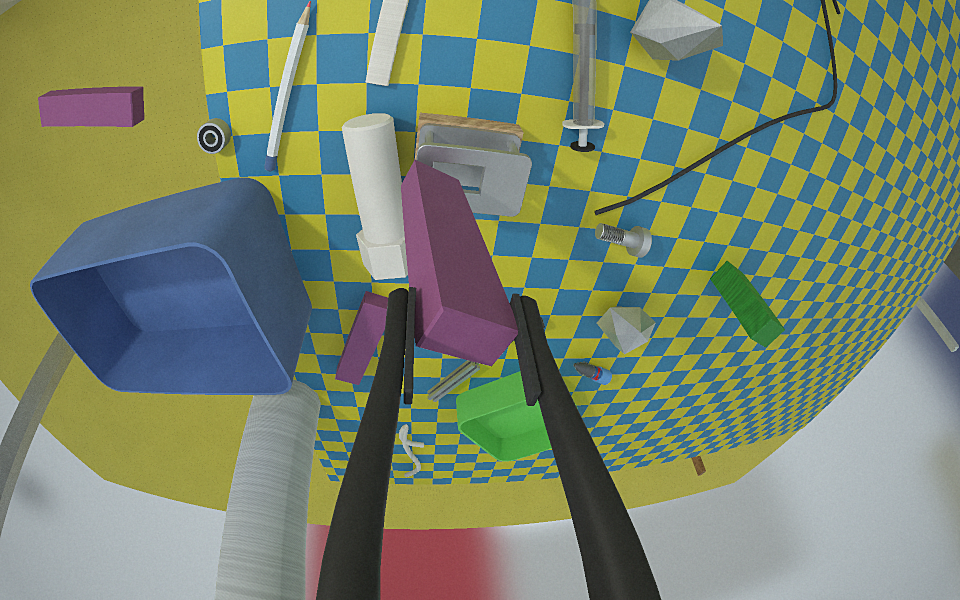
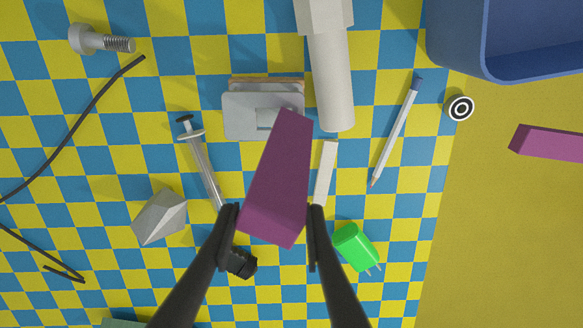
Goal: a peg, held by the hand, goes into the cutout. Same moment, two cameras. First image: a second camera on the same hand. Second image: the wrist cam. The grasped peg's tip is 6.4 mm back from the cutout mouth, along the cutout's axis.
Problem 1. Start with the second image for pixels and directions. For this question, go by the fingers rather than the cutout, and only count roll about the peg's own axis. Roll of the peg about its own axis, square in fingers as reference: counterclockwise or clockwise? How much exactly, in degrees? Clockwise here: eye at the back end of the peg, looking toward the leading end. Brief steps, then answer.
Across its leading end, its midline runs from (278, 115) to (308, 128)
Square in the fingers, that would run from (277, 121) to (309, 122)
So it's rolled about 23° clockwise
So: 23° clockwise
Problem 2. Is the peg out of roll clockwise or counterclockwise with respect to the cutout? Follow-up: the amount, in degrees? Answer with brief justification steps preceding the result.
Across its leading end, its midline runs from (278, 115) to (308, 128)
Matched to the cutout, that would run from (277, 121) to (309, 122)
So it's rolled about 23° clockwise
So: 23° clockwise
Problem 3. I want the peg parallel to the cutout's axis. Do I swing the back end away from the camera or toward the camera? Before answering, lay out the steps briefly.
If it were straight, the peg would be seen about 18° from end-on
It's seen about 22° from end-on
Its back end leans 22 - 18 = 4° away from the camera, so its leading end points toward the camera
So: Toward
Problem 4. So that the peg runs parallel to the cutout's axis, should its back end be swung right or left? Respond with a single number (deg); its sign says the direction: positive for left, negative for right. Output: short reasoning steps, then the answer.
Leading end at (293, 122)
50 mm back along its center line: (285, 156)
If it were straight, that would be at (294, 151)
The difference has a component of 8.8 px left
At about 1.87 px/mm, that's 8.8 / 1.87 = 4.7 mm
Its back end leans asin(4.7 / 50) = 5° that way, so its leading end points right
So: -5
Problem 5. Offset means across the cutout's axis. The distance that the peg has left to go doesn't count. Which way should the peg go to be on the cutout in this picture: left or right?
left
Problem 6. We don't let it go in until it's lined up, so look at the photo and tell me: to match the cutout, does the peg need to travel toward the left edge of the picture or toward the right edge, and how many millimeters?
Toward the left edge, 13.6 mm
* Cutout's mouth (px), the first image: (457, 178)
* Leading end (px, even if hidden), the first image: (429, 181)
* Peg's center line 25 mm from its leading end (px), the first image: (435, 203)
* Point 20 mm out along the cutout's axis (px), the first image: (459, 197)
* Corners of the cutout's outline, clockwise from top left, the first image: (434, 162), (484, 167), (479, 194), (431, 190)
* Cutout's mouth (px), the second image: (273, 119)
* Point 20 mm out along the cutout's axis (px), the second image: (272, 128)
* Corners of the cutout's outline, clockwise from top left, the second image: (255, 108), (291, 108), (291, 129), (256, 129)
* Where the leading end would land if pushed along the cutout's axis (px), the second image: (293, 119)
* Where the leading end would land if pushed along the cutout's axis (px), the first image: (429, 176)
